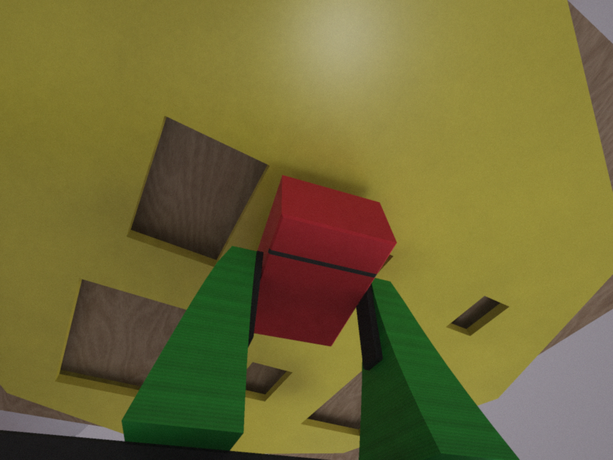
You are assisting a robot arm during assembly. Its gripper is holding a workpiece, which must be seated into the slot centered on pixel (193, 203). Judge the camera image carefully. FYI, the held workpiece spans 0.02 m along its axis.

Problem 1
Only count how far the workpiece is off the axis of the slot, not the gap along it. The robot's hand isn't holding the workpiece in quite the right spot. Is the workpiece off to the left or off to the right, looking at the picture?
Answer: It's off to the right.
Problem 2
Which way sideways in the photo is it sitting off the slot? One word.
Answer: right
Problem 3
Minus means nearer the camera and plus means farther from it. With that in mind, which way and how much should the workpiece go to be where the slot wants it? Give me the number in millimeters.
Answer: -6.0 mm
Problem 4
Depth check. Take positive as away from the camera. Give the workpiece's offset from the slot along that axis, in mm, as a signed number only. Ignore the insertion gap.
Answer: +6.0
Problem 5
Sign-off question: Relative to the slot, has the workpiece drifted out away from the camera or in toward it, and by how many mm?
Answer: Out away from the camera, 6.0 mm
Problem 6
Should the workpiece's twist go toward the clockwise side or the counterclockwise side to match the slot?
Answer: clockwise
